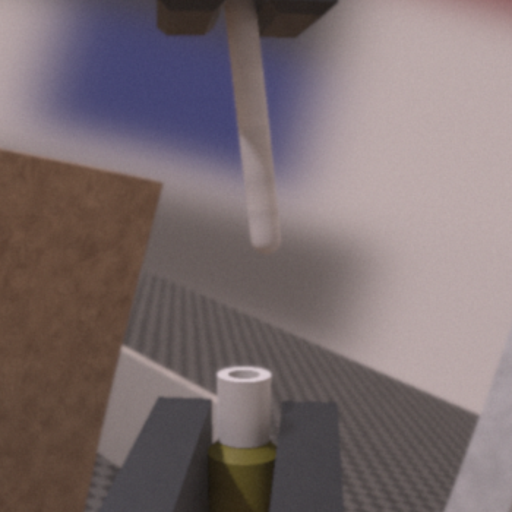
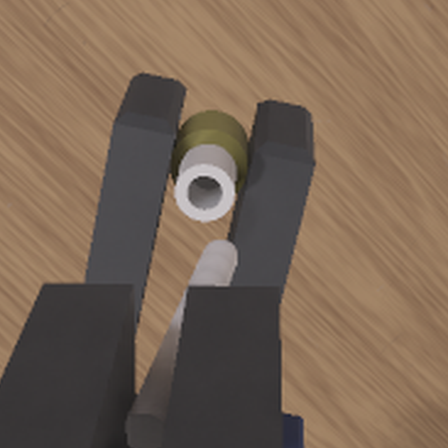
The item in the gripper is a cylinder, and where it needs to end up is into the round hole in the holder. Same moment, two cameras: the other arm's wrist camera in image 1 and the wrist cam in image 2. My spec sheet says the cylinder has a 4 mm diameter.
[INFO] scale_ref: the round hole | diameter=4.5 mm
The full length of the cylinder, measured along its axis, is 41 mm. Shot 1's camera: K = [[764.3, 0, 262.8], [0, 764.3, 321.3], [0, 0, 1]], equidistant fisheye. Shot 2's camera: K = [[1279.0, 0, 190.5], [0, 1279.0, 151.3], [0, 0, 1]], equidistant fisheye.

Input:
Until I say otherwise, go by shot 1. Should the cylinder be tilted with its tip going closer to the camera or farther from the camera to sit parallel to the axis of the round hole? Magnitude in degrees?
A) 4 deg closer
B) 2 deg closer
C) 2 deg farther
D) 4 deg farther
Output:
A
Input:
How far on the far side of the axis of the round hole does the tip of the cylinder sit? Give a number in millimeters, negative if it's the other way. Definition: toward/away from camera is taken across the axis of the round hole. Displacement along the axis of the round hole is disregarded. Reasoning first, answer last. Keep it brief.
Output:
Shot 1: tip at [267, 253], round hole at [244, 374]
Shot 2: tip at [223, 250], round hole at [204, 193]
Let g be the gap along the axis, d the offset away from shot 1's camera, and s the offset to the right in shot 1
s ≈ 3.1 mm
In shot 1 it looks 16.2 mm out along the axis: 0.96 g + 0.28 d = 16.2
In shot 2 it looks 6.1 mm out along the axis: 0.31 g - 0.95 d - 0.02 s = 6.1
Solving: g = 17.1 mm, d = -0.9 mm
Answer: -0.9
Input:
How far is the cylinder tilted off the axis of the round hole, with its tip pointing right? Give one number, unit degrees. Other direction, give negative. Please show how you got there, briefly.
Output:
Tip at [267, 253]
30 mm back along its center line: [242, 28]
If it were straight, that would be at [270, 29]
The difference has a component of 27.8 px left
At about 7.68 px/mm, that's 27.8 / 7.68 = 3.6 mm
Its rear end leans asin(3.6 / 30) = 7° that way, so its tip points right
Answer: 7
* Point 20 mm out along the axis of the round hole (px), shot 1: [245, 230]
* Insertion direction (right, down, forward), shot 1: [-0.01, 0.98, 0.21]
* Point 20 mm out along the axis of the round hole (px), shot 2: [196, 247]
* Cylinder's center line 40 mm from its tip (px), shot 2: [147, 430]
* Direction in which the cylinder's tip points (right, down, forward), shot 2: [0.18, -0.31, 0.93]
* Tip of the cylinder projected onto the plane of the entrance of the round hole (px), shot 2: [227, 203]
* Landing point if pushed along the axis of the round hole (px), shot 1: [266, 376]
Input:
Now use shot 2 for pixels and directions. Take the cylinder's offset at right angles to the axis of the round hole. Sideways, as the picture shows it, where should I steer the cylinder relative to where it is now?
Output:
Further left
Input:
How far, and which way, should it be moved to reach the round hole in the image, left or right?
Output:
3.0 mm left
